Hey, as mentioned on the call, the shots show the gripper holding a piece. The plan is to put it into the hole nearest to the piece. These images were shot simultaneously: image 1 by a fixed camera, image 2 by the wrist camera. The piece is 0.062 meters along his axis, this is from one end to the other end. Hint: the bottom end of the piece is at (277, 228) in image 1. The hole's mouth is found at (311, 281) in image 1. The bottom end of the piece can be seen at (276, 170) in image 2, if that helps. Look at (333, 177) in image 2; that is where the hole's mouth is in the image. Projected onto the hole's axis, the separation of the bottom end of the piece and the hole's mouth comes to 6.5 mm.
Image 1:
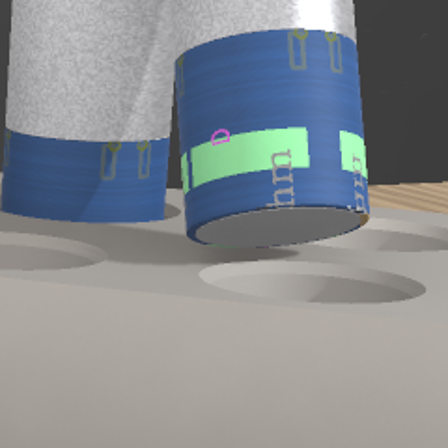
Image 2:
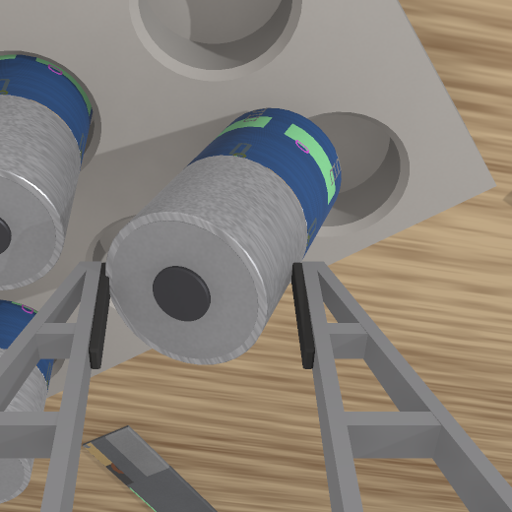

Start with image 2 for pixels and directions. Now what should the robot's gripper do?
Swing the piece's tail end 19° right and 15° away from the camera, pivoting on its tip. Shift the piece 13.8 mm right and 10.1 mm away from the camera. Then push it straight in.
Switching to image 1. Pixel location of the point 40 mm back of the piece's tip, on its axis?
(261, 15)
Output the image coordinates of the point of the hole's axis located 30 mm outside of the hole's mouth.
(326, 111)
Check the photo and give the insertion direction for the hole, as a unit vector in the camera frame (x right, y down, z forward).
[-0.03, 0.96, 0.28]
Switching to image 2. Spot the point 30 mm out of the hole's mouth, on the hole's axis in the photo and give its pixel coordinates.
(350, 250)
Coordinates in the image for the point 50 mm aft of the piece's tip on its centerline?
(204, 264)
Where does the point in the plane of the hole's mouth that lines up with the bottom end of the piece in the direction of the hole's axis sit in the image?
(274, 156)
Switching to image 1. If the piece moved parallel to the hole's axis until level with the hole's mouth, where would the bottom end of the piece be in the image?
(274, 263)
